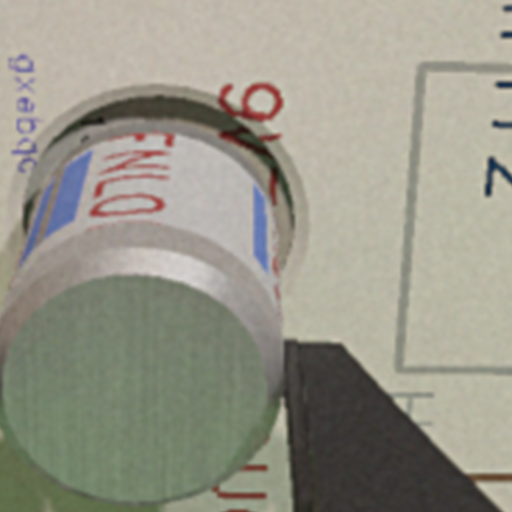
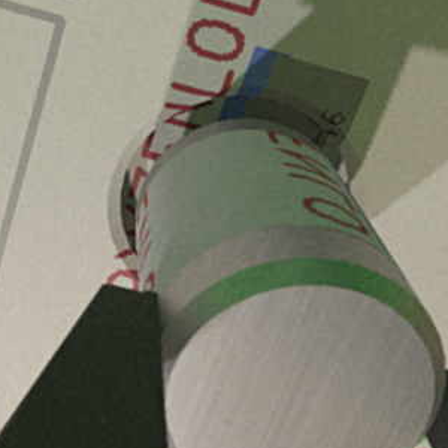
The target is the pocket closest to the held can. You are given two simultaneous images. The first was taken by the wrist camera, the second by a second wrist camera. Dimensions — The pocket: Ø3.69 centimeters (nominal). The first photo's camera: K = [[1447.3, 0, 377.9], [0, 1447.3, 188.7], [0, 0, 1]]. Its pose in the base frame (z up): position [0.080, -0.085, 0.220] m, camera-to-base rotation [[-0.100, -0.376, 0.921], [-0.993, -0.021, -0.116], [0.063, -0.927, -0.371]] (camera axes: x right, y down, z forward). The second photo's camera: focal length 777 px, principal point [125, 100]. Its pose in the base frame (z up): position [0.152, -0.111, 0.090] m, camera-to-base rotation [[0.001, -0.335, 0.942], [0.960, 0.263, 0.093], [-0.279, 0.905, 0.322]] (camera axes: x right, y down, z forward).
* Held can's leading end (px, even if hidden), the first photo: [157, 228]
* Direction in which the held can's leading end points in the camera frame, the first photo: [-0.09, -0.38, 0.92]
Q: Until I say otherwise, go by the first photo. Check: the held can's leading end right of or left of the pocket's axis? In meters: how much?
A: Left, 0.0002 m
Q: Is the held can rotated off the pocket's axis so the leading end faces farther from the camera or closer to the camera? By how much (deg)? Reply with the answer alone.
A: Closer, 0.5 degrees
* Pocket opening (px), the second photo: [236, 208]
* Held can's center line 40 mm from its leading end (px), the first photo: [138, 376]
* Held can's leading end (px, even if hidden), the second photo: [237, 209]
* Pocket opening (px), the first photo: [159, 227]
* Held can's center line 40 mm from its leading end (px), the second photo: [293, 380]
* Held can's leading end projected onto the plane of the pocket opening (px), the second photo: [237, 208]
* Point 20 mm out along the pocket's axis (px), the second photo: [256, 278]
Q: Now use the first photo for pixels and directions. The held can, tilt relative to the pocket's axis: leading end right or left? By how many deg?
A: Right, 0.8 degrees
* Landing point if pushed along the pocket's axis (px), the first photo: [158, 227]
